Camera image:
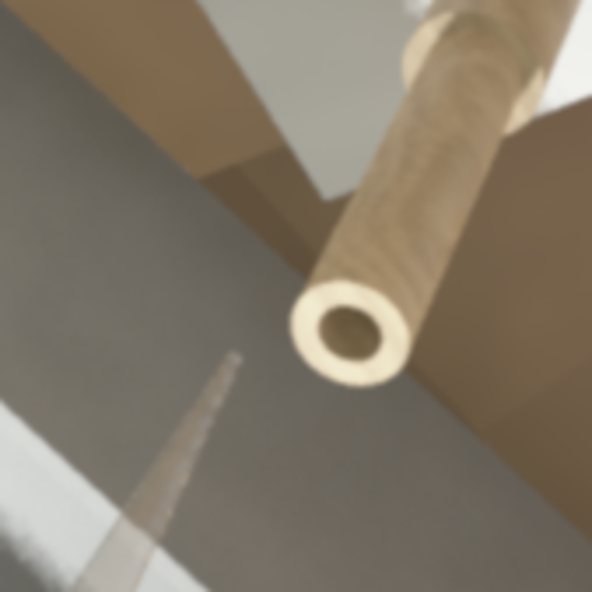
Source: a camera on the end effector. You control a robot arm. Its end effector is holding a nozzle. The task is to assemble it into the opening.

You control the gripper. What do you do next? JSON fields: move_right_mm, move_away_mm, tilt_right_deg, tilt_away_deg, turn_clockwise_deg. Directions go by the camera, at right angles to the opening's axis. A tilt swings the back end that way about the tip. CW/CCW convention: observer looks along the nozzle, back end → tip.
{"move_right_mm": 7.3, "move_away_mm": 4.1, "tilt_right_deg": 0, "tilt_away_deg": 3, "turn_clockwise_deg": 0}

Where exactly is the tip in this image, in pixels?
(234, 357)

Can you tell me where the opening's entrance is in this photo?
(349, 333)

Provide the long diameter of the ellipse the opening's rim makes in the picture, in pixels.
69 px

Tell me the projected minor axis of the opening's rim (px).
55 px

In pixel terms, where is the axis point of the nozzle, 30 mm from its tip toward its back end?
(110, 579)

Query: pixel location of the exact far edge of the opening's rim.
(337, 357)

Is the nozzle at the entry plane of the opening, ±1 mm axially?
no

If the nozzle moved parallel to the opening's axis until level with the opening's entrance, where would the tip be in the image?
(288, 256)
